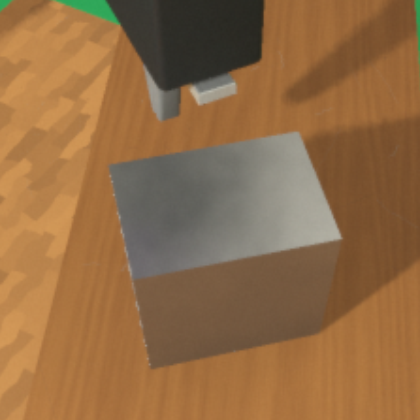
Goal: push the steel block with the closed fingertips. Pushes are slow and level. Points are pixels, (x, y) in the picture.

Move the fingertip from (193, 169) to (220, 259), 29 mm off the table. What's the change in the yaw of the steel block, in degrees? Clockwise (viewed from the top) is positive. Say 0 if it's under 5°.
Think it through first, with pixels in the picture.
In the picture, it goes mostly down.
The center of mass is at (221, 255). Projected to the push's height, it's at (221, 268).
The push's line passes through the center of mass.
Pushing down, through the center of mass, slides it with almost no turn.
Answer: 0
